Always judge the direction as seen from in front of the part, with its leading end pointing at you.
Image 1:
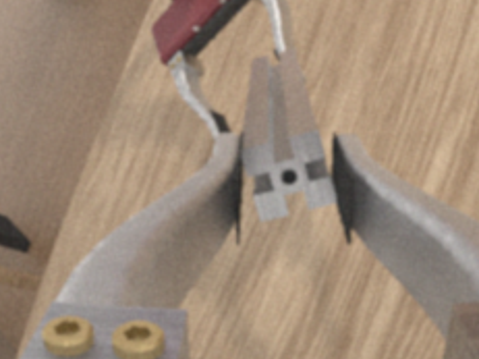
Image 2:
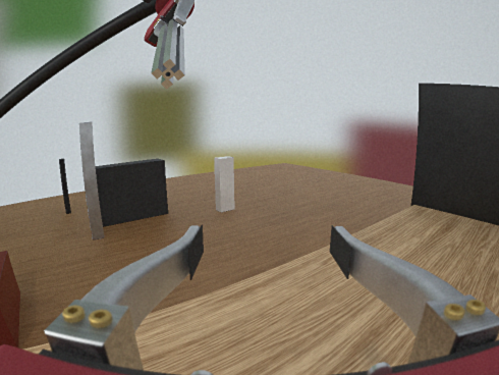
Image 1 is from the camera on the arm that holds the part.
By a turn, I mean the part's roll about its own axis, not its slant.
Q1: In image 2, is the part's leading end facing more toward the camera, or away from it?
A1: toward

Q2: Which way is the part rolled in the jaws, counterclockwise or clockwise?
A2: clockwise
